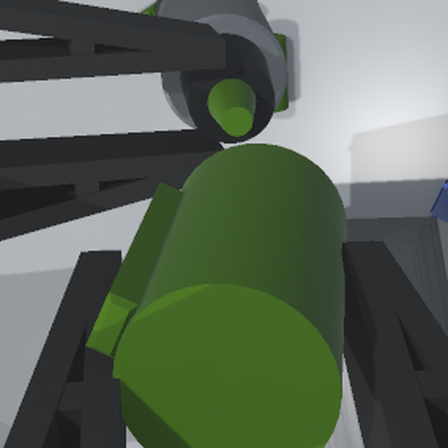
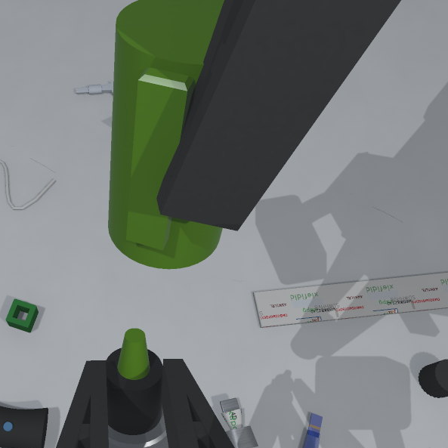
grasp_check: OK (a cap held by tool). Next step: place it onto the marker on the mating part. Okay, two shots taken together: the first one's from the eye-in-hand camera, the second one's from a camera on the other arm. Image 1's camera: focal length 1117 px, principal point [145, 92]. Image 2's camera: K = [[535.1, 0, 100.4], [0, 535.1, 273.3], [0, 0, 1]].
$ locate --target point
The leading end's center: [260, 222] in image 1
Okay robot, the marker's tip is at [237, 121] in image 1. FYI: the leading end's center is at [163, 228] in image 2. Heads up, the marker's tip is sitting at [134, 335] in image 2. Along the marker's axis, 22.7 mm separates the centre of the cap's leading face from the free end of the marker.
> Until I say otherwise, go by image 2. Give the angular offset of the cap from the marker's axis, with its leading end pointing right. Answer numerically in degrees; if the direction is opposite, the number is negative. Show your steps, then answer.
Leading end at [163, 228]
30 mm back along its center line: [192, 36]
If it were straight, that would be at [179, 19]
The difference has a component of 12.5 px right
At about 8.7 px/mm, that's 12.5 / 8.7 = 1.4 mm
Its back end leans asin(1.4 / 30) = 3° that way, so its leading end points left
=> -3

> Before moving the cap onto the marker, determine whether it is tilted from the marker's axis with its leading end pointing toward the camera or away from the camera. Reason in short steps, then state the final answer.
If it were straight, the cap would be seen about 56° from end-on
It's seen about 46° from end-on
Its back end leans 56 - 46 = 10° toward the camera, so its leading end points away from the camera
=> away

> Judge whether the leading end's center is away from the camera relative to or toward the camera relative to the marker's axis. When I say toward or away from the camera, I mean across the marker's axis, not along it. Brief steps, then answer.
Image 2: leading end at [163, 228], marker at [134, 335]
Image 1: leading end at [260, 222], marker at [237, 121]
Let g be the gap along the axis, d the offset away from image 2's camera, and s the offset to the right in image 2
s ≈ 3.8 mm
In image 2 it looks 16.6 mm out along the axis: 0.7 g + 0.71 d - 0.02 s = 16.6
In image 1 it looks -0.5 mm across the axis (right is positive): 0.93 d - 0.38 s = -0.5
Solving: g = 22.8 mm, d = 1.0 mm
=> away

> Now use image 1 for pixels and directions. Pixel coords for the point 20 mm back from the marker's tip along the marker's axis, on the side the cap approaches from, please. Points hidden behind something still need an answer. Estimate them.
[253, 177]

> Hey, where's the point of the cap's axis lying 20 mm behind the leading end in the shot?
[240, 316]

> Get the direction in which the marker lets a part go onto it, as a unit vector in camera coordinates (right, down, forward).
[0.00, -0.26, 0.96]

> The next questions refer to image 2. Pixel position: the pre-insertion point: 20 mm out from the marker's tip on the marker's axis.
[138, 245]

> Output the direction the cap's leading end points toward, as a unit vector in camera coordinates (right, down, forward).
[-0.02, 0.65, 0.76]

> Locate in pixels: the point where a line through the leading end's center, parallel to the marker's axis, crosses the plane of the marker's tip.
[155, 333]

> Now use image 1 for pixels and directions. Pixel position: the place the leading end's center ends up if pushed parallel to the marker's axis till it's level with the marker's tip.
[241, 151]
